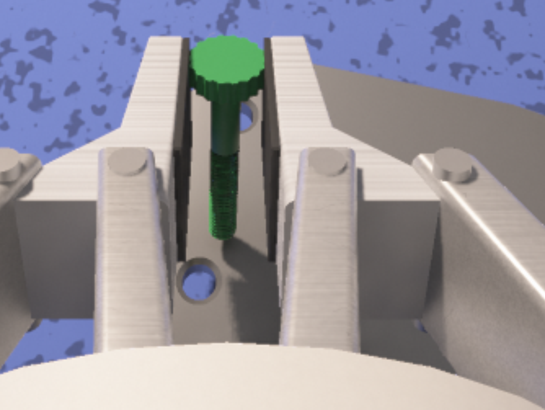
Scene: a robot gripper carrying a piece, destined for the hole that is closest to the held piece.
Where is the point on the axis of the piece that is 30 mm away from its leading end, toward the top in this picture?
(226, 101)

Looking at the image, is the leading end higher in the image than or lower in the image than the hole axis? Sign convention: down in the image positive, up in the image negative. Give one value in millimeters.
-7.9

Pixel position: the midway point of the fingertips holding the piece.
(226, 90)

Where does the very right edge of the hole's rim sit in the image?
(216, 280)

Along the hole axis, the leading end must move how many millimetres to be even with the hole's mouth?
Hard to tell when looking along the axis: about 0 to 8 mm. A side view would help.

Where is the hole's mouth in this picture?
(199, 280)

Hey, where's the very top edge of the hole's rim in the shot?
(199, 263)

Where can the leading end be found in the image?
(222, 229)

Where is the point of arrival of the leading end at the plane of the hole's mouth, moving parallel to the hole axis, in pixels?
(222, 235)

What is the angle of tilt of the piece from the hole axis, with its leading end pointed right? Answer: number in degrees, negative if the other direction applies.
-1

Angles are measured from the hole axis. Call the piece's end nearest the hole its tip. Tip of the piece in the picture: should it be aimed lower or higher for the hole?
higher

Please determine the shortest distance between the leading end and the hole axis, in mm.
8.9 mm
